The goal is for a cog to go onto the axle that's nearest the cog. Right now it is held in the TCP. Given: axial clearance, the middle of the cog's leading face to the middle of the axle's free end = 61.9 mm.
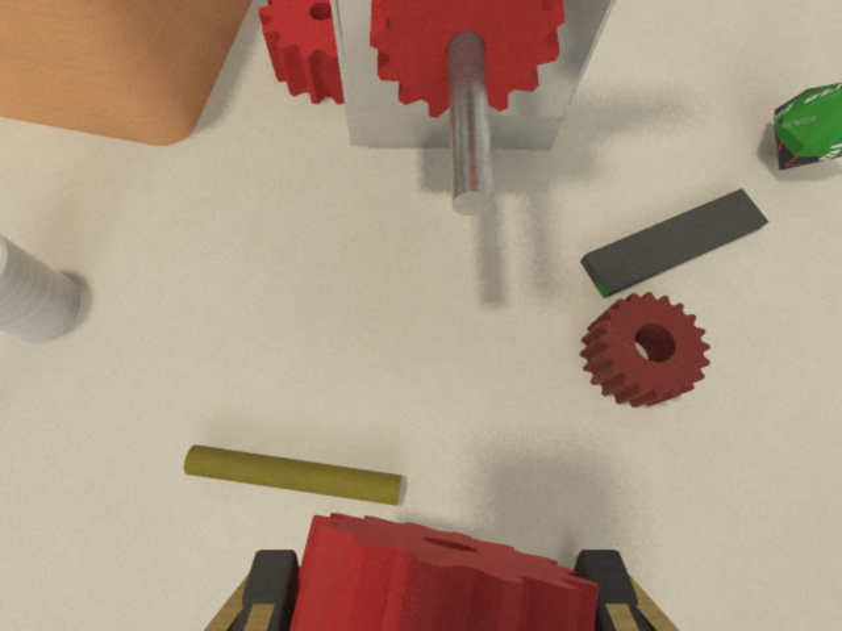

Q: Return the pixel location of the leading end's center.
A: [449, 544]
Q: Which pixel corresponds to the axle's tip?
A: [473, 204]
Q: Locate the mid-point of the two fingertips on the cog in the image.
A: [437, 563]
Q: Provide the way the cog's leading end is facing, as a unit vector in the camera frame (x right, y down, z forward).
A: [0.20, -0.93, 0.30]
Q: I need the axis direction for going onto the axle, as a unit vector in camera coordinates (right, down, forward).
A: [0.00, -0.94, 0.34]
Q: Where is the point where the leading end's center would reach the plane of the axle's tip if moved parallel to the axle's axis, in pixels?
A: [442, 207]
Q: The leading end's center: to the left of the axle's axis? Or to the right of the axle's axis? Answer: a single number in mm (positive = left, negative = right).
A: 6.2
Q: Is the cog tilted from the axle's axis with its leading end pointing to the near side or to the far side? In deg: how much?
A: near side, 0.9°
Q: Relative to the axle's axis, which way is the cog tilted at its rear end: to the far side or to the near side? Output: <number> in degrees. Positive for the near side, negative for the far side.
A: -0.9
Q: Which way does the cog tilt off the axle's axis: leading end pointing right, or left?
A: right
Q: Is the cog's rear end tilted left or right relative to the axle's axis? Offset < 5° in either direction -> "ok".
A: left
